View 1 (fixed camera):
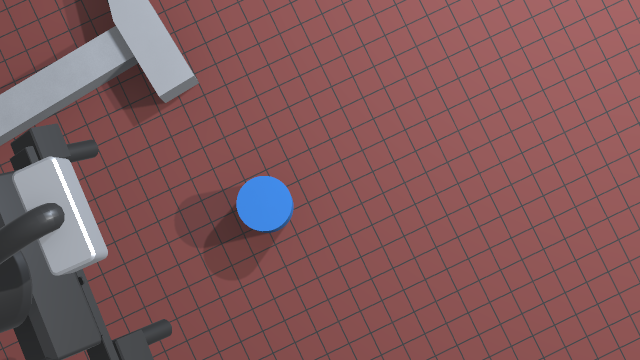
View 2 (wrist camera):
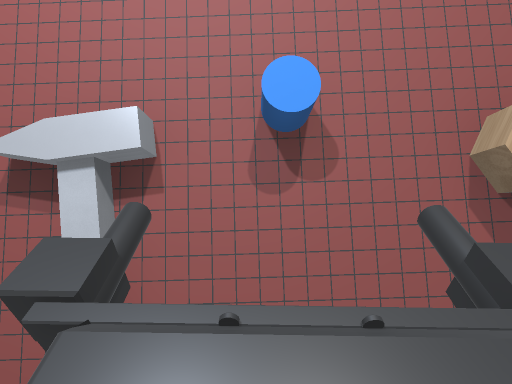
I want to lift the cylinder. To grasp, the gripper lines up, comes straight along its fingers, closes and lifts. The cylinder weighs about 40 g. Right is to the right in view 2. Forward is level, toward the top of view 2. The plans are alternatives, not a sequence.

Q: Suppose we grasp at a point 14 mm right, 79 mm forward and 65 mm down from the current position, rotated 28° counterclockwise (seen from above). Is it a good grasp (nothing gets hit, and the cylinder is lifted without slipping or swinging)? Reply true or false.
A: true

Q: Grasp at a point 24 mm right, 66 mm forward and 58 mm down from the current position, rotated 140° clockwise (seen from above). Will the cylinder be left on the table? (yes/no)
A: yes

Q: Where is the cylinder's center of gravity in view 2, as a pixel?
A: [288, 97]

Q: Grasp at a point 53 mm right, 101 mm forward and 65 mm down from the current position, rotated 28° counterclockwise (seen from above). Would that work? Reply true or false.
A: false

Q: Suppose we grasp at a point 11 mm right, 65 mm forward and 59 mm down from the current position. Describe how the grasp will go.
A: A finger catches its edge, and pushes it aside.

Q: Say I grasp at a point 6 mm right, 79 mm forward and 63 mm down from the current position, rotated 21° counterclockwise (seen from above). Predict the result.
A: It's held firmly, and lifts cleanly.

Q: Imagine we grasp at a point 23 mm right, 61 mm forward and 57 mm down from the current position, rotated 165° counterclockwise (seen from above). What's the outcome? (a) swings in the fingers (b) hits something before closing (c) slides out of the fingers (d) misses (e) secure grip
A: c
